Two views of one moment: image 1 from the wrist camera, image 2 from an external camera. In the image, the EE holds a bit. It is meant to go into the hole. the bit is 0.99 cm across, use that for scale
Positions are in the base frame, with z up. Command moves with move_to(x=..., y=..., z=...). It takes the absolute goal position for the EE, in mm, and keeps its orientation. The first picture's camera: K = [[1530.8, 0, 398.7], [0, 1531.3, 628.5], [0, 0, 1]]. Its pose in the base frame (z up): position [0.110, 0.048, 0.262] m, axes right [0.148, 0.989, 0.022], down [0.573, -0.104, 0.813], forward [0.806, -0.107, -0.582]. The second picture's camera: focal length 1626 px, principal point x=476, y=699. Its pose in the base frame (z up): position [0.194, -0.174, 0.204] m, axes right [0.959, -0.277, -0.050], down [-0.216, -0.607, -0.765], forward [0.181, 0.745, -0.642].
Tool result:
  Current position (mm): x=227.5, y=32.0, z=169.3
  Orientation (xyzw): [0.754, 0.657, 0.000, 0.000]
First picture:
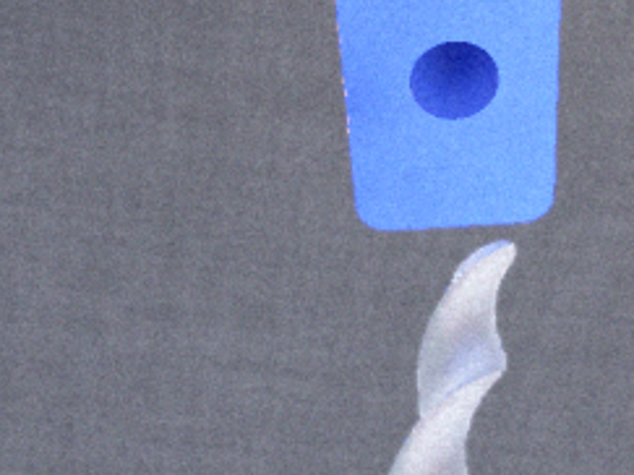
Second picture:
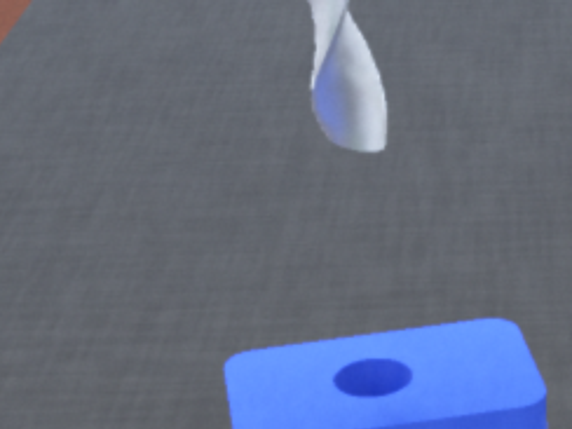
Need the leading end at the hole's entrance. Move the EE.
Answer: move_to(x=226.2, y=30.1, z=134.0)
